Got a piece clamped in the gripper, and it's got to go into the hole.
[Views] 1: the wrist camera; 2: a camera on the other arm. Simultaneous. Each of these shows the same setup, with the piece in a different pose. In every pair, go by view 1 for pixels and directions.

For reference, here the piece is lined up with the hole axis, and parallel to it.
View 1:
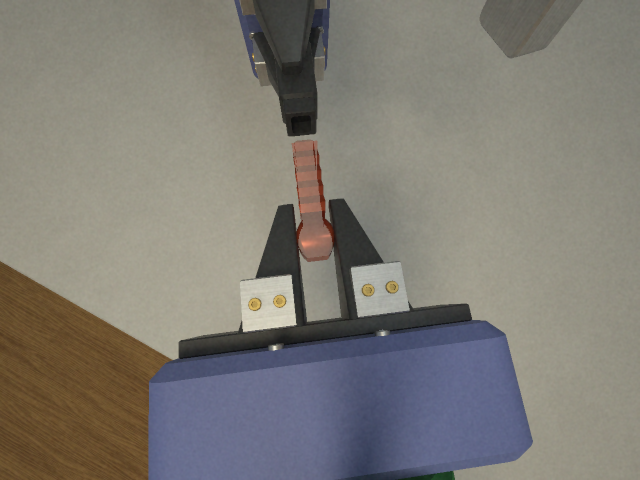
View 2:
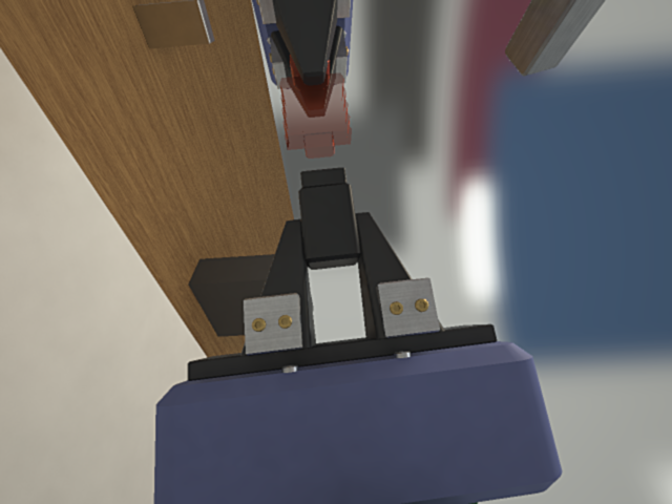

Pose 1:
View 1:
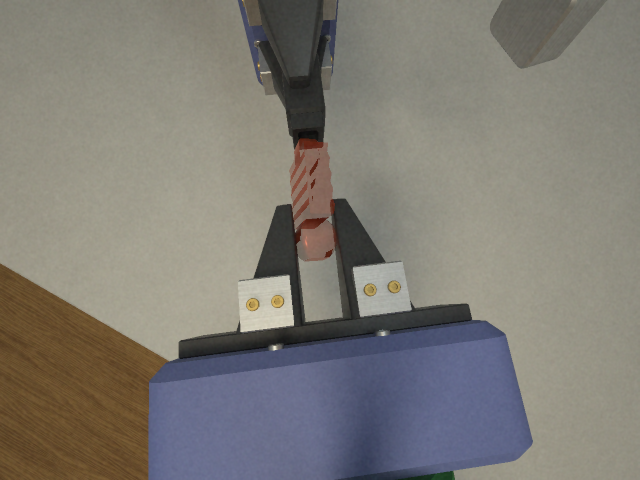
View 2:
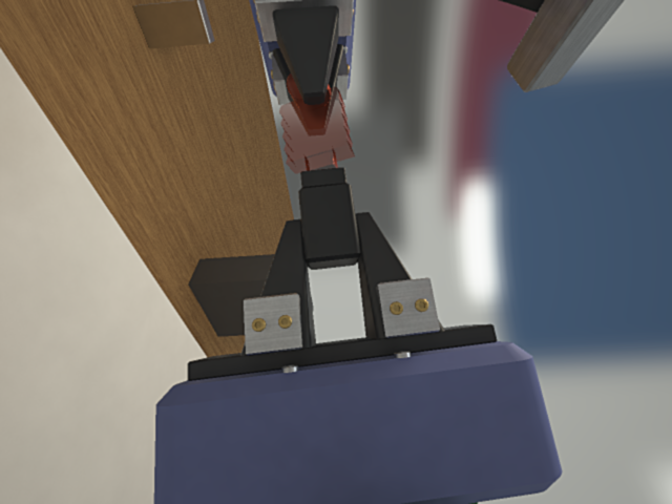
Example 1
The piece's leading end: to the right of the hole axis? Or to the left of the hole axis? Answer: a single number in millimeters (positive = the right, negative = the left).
-1.5

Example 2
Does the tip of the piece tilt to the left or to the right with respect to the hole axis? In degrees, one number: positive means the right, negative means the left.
1

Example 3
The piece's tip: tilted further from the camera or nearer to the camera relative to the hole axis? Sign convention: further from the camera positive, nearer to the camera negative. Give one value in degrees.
-2
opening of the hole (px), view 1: (308, 139)
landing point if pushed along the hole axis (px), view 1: (304, 139)

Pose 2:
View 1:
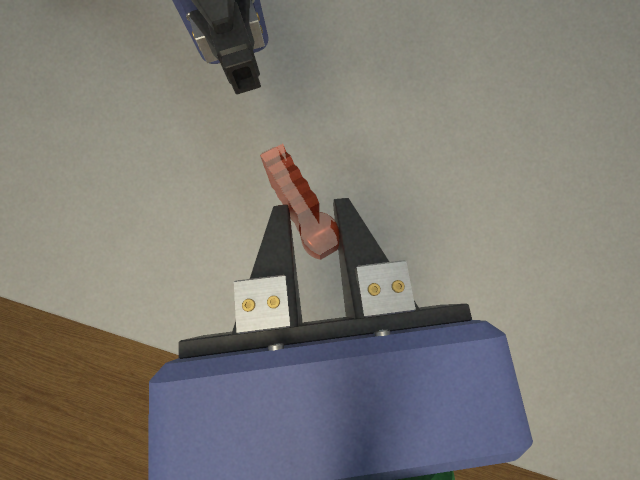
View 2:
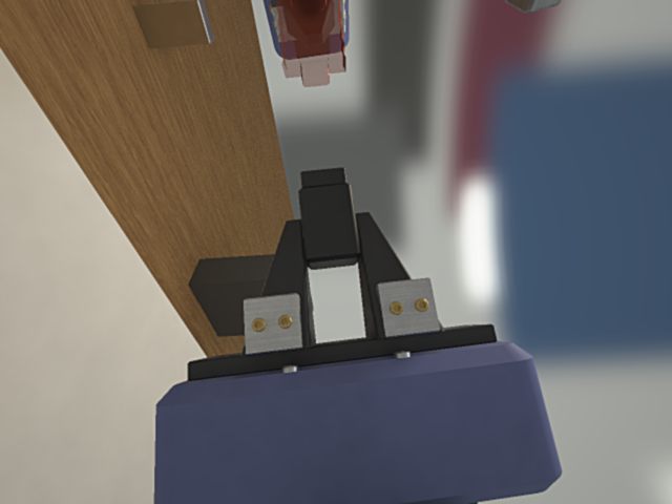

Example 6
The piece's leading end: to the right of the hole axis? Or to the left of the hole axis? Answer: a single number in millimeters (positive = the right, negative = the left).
0.6

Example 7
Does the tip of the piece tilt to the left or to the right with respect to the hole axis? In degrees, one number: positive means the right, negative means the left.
-13

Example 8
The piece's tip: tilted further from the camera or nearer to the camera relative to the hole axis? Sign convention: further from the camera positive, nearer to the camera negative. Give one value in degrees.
2
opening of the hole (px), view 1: (243, 78)
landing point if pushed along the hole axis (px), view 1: (244, 75)
